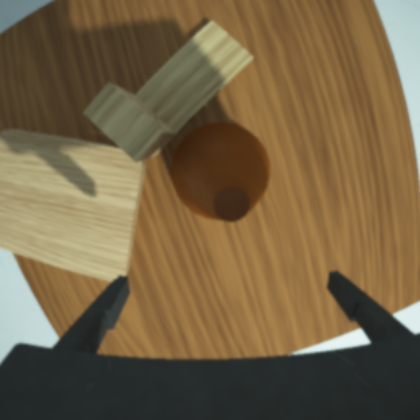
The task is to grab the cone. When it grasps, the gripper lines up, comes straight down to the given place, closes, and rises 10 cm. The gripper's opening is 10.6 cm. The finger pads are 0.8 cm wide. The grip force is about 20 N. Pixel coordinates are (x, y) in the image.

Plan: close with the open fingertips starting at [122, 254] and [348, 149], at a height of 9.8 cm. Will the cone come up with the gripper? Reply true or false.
true
